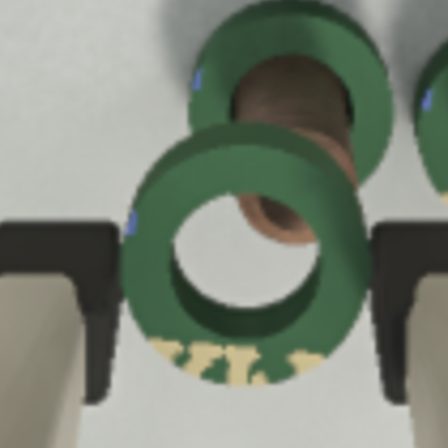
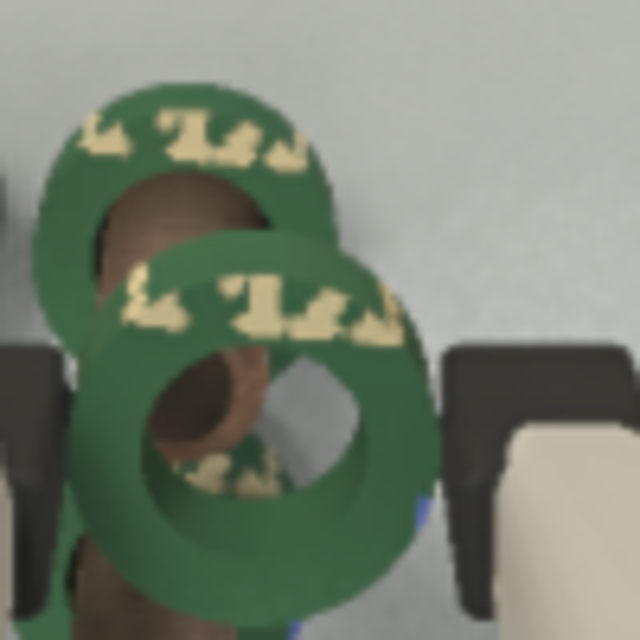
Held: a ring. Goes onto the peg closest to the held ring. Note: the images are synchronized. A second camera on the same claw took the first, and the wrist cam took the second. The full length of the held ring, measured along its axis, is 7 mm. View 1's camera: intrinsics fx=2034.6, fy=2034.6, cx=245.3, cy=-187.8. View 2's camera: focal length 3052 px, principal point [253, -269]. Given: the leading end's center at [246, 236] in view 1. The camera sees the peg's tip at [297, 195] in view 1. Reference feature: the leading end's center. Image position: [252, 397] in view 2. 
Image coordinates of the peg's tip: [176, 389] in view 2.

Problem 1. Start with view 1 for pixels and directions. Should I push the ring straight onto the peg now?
Not yet. Tilt the ring's back end 2° to the far side, pivoting on its leading end. Move the ring 4.1 mm right and 1.4 mm to the near side. Then push it straight on.
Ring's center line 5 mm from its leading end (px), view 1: [245, 259]
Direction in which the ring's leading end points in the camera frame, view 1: [0.01, -0.12, 0.99]
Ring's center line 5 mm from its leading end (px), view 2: [253, 438]
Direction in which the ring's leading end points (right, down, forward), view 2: [-0.01, -0.19, 0.98]
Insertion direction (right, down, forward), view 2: [0.00, -0.16, 0.99]
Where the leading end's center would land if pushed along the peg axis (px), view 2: [252, 361]
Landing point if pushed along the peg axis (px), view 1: [246, 213]
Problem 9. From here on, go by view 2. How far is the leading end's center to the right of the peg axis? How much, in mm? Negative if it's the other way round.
3.9
